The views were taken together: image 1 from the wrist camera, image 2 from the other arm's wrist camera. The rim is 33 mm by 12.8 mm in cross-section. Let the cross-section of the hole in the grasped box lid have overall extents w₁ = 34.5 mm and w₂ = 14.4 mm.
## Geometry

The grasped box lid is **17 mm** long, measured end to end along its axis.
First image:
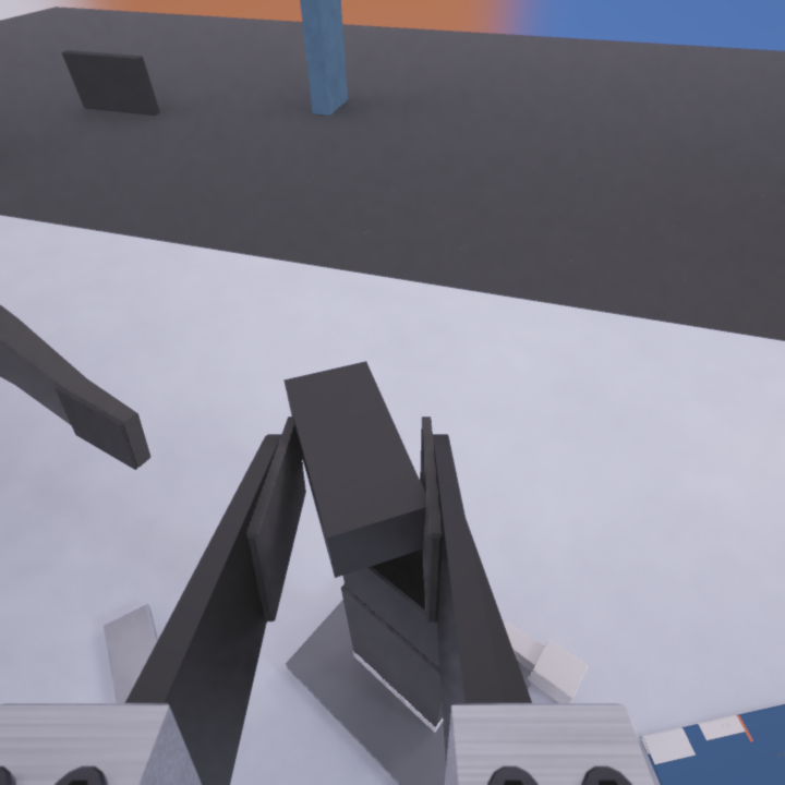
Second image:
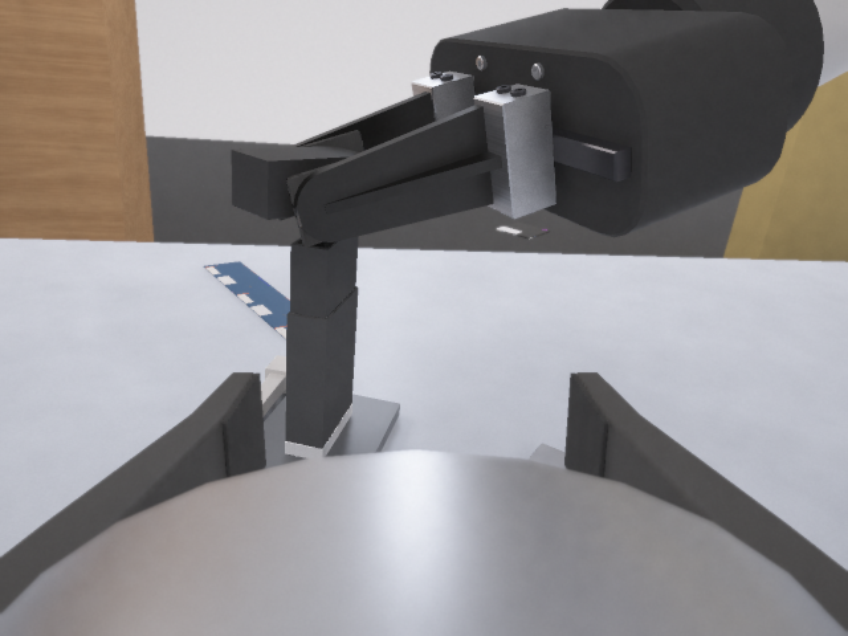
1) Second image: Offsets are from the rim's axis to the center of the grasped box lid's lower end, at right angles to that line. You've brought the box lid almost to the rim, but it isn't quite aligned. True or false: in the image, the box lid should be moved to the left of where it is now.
False
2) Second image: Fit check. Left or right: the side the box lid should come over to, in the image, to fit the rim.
Right
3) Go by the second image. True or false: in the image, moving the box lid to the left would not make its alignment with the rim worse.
False
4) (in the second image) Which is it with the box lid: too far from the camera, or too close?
Too close to the camera, 15.8 mm.
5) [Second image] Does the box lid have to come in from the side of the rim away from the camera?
No
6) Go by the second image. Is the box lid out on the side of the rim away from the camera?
No
